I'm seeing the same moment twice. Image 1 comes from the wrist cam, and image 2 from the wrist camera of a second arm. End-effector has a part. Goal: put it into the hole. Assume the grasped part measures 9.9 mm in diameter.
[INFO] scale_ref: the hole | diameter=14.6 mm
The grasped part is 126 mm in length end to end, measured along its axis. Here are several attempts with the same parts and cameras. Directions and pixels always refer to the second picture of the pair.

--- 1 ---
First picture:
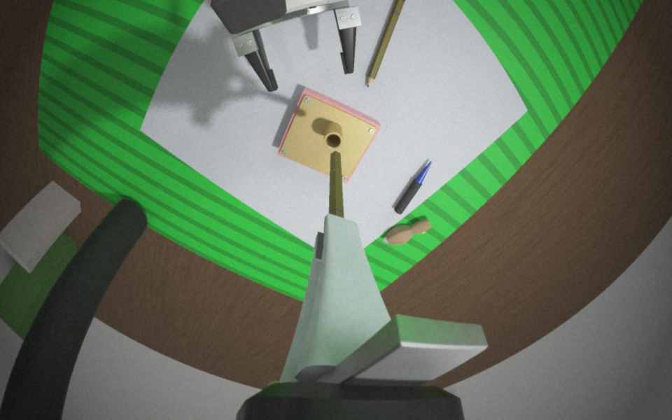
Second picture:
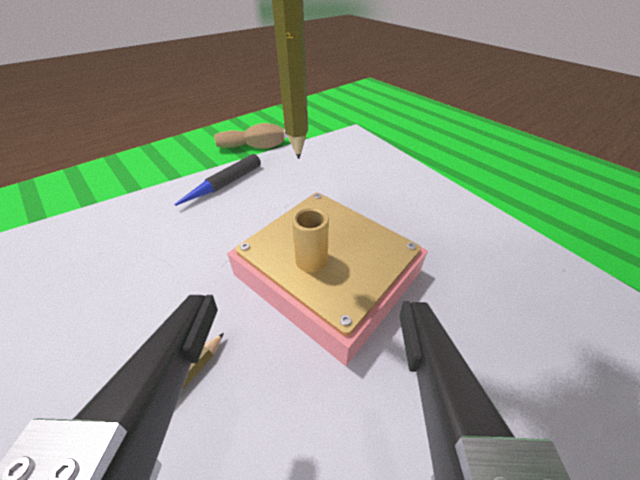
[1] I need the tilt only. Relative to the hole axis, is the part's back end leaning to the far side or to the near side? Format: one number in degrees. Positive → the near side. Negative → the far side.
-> 0.6
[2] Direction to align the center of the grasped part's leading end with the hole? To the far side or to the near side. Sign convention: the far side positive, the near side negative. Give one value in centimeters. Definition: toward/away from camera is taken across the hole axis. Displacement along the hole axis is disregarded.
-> 0.5
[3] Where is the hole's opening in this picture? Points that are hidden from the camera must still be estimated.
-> (310, 217)

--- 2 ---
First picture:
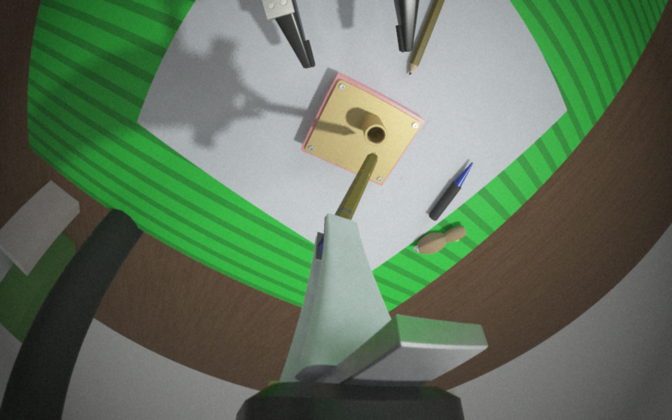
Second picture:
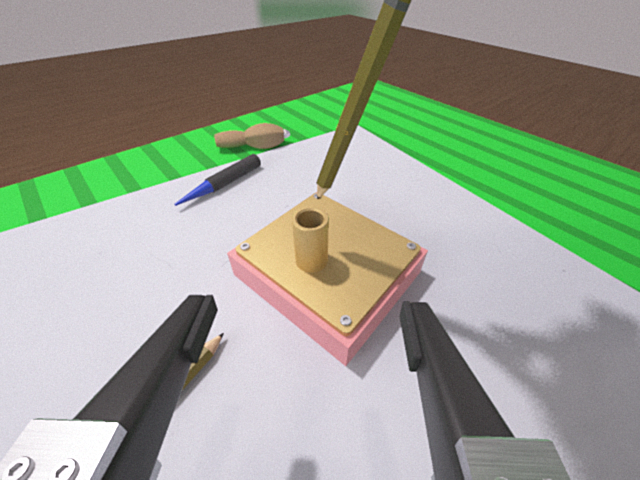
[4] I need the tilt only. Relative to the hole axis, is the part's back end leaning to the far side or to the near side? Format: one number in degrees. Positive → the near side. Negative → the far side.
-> 5.9
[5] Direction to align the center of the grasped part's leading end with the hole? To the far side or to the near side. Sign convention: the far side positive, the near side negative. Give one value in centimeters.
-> -1.5
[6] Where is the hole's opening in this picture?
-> (310, 217)

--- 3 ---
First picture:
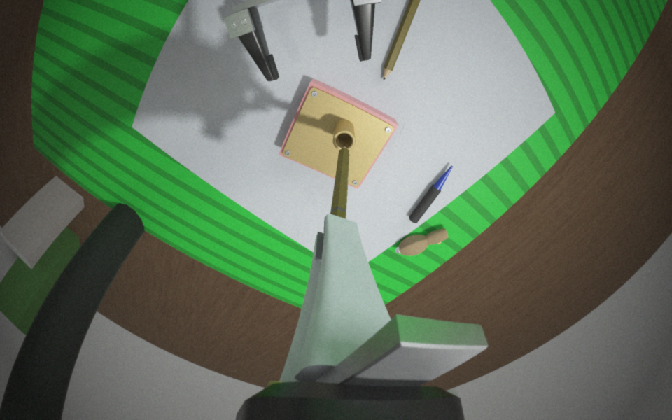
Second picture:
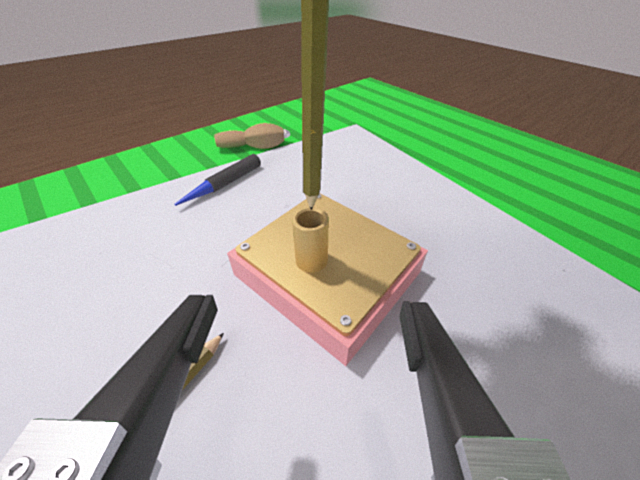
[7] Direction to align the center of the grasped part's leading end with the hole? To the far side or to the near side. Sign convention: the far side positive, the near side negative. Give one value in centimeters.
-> -0.4
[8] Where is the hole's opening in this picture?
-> (310, 217)
